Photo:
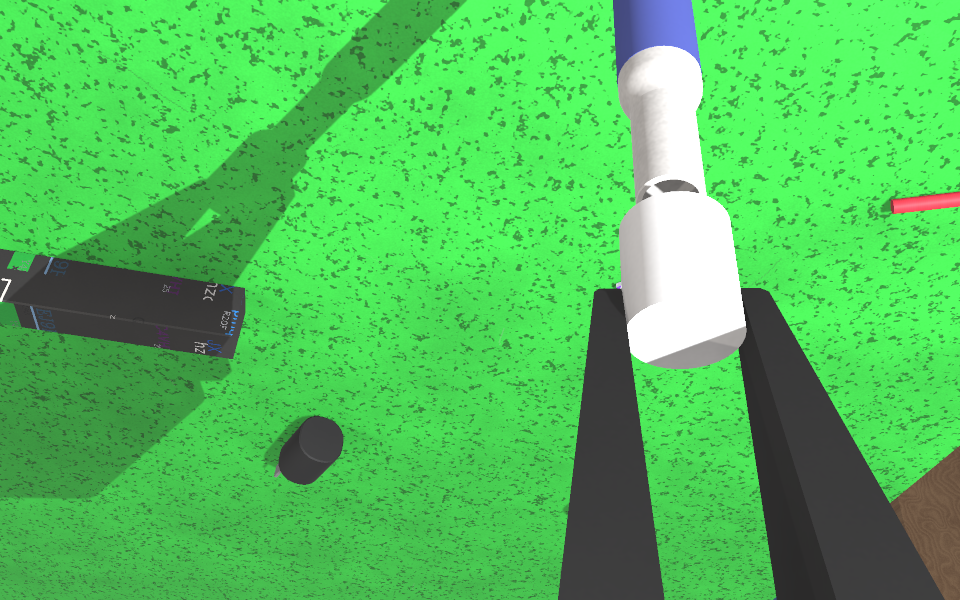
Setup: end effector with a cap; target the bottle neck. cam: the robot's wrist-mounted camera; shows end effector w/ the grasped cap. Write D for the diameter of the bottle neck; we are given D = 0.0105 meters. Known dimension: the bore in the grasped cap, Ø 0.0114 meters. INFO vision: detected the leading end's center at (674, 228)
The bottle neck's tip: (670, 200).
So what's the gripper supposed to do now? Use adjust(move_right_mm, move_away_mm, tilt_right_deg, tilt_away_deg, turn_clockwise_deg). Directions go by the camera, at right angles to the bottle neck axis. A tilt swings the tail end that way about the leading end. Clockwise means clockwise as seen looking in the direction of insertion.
adjust(-0.1, 0.1, 0, 0, 0)
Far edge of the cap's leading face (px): (677, 264)
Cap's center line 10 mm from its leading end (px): (679, 281)
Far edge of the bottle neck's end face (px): (673, 223)
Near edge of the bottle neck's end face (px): (668, 175)
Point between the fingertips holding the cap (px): (677, 299)
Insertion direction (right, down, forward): [0.06, -0.78, 0.62]
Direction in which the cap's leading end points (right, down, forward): [0.06, -0.78, 0.62]
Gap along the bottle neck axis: 6 mm
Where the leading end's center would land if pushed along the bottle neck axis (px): (671, 199)
